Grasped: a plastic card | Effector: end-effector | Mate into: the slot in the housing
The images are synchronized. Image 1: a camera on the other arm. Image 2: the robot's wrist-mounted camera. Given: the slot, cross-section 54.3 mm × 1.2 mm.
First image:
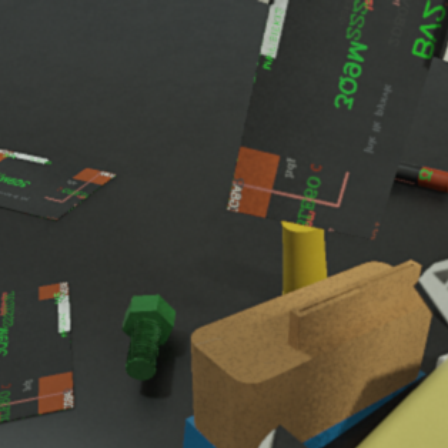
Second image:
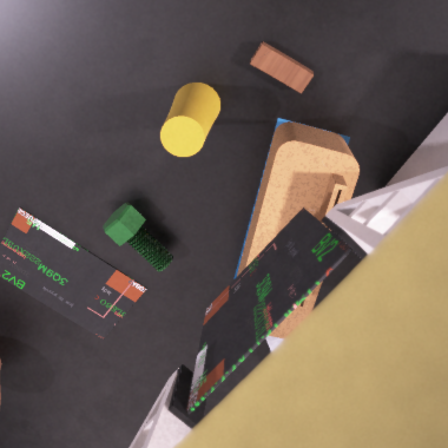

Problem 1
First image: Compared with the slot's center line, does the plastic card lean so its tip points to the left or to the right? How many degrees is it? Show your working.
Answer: Tip at (303, 225)
50 mm back along its center line: (344, 72)
If it were straight, that would be at (315, 72)
The difference has a component of 28.3 px to the right
At about 3.27 px/mm, that's 28.3 / 3.27 = 8.7 mm
Its rear end leans asin(8.7 / 50) = 10° that way, so its tip points to the left
Answer: Left, 10 degrees

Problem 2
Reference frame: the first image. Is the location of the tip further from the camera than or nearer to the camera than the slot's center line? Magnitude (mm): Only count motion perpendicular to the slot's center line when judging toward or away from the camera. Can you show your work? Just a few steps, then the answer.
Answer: The first image: tip at (303, 225), slot at (359, 286)
The second image: tip at (254, 259), slot at (320, 251)
Let g be the gap along the axis, d the offset away from the first image's camera, and s the offset to the right in the first image
s ≈ -21.4 mm
In the first image it looks 18.0 mm out along the axis: 0.86 g + 0.51 d + 0.03 s = 18.0
In the second image it looks -2.0 mm out along the axis: 0.44 g - 0.86 d - 0.25 s = -2.0
Solving: g = 12.7 mm, d = 15.1 mm
Answer: Further, 15.1 mm

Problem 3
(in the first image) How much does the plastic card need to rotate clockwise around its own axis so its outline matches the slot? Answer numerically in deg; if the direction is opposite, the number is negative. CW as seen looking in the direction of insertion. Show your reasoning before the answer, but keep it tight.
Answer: Across its tip, its midline runs from (230, 210) to (370, 239)
Matched to the slot, that would run from (246, 224) to (352, 226)
So it's rolled about 29° clockwise
Answer: -29

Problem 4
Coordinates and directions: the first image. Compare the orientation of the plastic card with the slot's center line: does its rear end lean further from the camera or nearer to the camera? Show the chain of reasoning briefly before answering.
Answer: If it were straight, the plastic card would be seen about 64° from end-on
It's seen about 75° from end-on
Its rear end leans 75 - 64 = 11° further from the camera, so its tip points nearer to the camera
Answer: Further

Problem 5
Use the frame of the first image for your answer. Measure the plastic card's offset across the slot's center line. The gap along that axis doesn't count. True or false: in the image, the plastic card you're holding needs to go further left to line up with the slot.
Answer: False
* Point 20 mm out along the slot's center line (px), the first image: (367, 232)
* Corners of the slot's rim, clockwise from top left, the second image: (338, 191), (341, 192), (303, 304), (300, 304)
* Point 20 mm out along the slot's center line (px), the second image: (325, 274)
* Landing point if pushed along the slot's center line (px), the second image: (255, 245)
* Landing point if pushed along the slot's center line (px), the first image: (300, 257)
